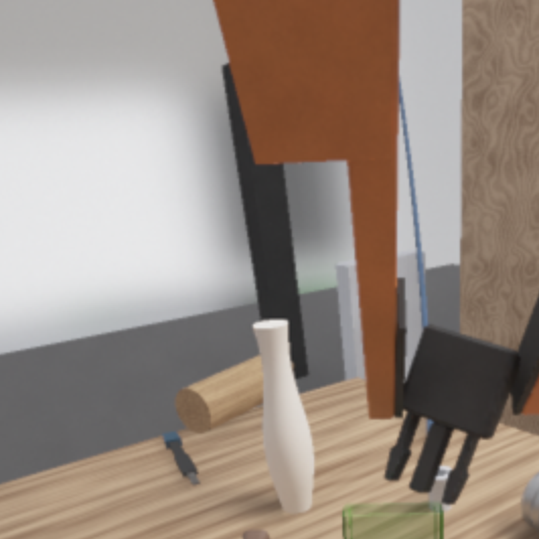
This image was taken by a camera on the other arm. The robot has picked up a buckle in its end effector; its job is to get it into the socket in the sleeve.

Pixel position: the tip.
(419, 491)
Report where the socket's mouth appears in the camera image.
(392, 509)
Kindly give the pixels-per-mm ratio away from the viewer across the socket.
1.2
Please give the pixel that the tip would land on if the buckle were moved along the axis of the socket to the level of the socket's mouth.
(419, 504)
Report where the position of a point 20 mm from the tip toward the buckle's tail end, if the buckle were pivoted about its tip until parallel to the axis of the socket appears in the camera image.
(418, 412)
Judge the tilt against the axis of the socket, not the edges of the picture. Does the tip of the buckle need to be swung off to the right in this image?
Yes.
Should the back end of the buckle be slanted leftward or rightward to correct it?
It should be slanted leftward.
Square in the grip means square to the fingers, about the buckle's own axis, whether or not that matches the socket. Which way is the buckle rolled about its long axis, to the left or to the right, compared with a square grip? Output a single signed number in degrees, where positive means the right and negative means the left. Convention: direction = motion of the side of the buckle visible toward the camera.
-24
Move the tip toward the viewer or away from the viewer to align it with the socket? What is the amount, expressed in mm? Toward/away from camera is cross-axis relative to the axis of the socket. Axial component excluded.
3.2 mm toward
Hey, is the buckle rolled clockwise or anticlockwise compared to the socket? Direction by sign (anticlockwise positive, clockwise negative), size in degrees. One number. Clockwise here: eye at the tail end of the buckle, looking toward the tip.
-25
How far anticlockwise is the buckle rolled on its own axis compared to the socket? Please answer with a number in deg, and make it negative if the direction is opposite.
-25
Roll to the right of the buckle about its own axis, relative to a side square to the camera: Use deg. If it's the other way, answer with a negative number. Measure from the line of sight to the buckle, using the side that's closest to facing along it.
-17
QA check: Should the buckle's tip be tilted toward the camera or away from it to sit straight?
The tip should be tilted 5° away from the camera.
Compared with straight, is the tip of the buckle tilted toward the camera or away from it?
The tip is tilted 5° toward the camera.
